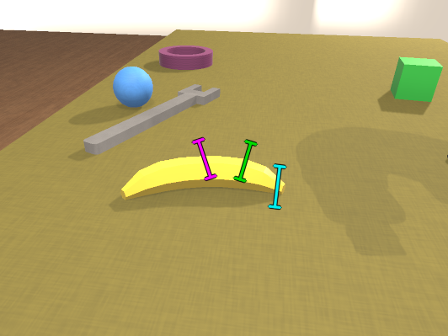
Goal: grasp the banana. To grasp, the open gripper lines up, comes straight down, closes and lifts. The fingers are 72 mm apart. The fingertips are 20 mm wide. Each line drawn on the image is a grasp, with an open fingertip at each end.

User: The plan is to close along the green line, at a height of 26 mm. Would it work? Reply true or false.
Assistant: false
